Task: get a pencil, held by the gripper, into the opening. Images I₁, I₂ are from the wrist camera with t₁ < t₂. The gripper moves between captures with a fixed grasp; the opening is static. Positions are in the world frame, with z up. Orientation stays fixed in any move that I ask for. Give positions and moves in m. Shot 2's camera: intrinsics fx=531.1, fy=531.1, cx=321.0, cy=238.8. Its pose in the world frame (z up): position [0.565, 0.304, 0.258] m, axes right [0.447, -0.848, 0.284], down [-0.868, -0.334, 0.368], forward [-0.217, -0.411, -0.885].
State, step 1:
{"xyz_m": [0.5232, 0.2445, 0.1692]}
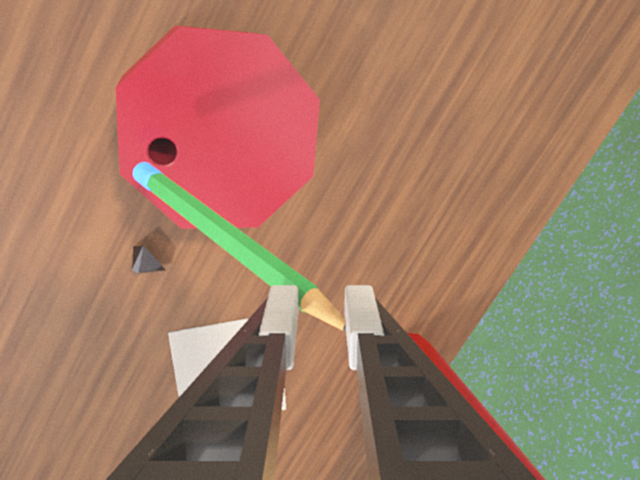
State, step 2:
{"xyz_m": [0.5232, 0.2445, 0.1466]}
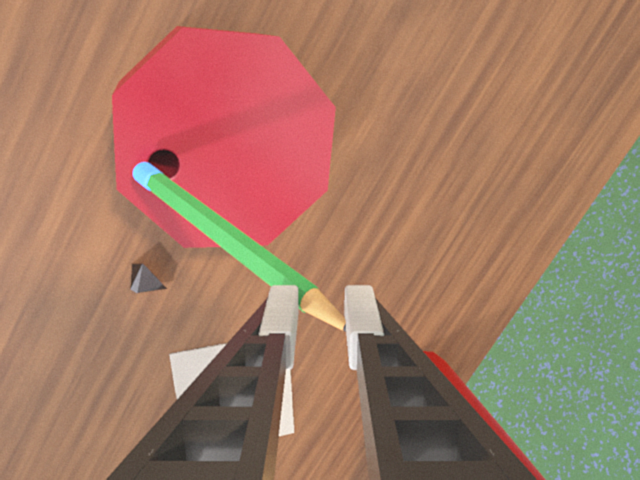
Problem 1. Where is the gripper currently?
[0.5232, 0.2445, 0.1466]
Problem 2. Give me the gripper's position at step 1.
[0.5232, 0.2445, 0.1692]
